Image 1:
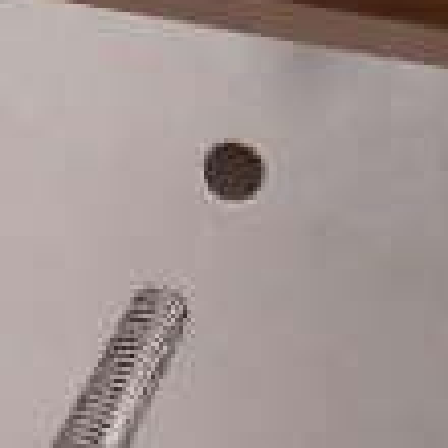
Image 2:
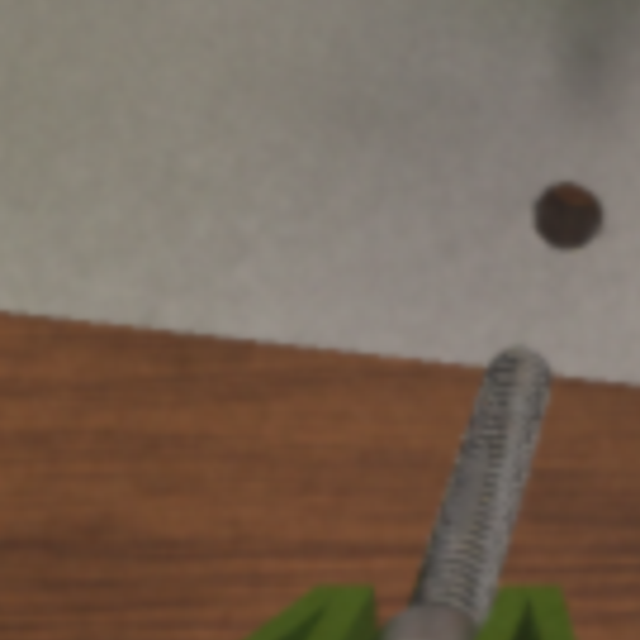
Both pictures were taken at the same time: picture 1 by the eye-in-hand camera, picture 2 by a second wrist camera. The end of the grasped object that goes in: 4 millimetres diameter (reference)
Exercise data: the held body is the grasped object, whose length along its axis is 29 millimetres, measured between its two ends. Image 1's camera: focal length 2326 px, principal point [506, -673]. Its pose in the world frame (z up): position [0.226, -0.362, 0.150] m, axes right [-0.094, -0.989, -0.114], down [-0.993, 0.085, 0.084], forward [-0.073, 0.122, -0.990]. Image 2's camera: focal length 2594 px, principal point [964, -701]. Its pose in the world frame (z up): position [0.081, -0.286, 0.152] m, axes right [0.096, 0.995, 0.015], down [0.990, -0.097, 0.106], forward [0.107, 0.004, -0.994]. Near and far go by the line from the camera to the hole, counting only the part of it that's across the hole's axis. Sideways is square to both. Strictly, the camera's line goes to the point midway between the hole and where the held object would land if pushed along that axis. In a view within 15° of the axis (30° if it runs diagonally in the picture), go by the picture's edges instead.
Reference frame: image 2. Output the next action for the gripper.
It's lined up and straight, so push it straight in.
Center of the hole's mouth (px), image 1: [232, 173]
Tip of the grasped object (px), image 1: [161, 309]
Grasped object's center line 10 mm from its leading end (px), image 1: [118, 393]
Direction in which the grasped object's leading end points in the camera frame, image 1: [0.11, -0.08, 0.99]
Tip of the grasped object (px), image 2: [519, 377]
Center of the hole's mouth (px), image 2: [566, 219]
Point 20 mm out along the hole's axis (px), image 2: [518, 380]
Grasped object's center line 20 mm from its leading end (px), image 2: [455, 587]
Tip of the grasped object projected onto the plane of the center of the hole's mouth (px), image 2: [566, 219]
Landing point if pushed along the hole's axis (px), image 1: [232, 173]
